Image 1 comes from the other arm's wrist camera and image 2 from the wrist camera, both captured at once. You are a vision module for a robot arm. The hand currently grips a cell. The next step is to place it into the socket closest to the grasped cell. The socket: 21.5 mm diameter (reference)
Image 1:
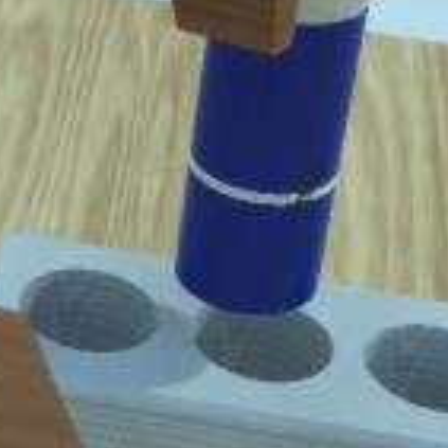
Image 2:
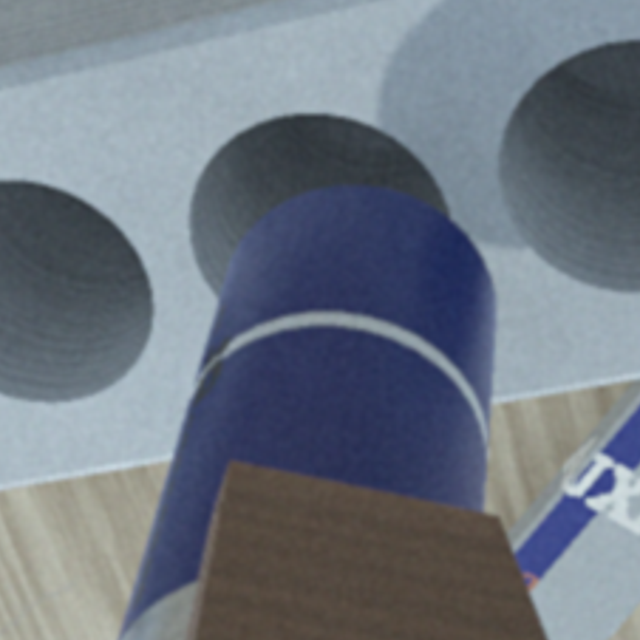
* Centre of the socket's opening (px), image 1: (261, 338)
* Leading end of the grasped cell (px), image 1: (245, 276)
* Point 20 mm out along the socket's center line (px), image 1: (285, 226)
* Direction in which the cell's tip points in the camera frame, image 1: [-0.02, 0.84, 0.54]
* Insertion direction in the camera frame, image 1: [-0.06, 0.83, 0.55]
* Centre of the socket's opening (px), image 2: (319, 235)
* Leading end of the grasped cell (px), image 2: (359, 305)
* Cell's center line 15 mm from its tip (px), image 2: (340, 412)
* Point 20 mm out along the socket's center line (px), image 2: (278, 365)
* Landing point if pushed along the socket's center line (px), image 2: (374, 251)
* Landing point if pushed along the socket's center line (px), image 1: (235, 325)

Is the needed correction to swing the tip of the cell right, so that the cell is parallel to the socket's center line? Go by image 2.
Yes
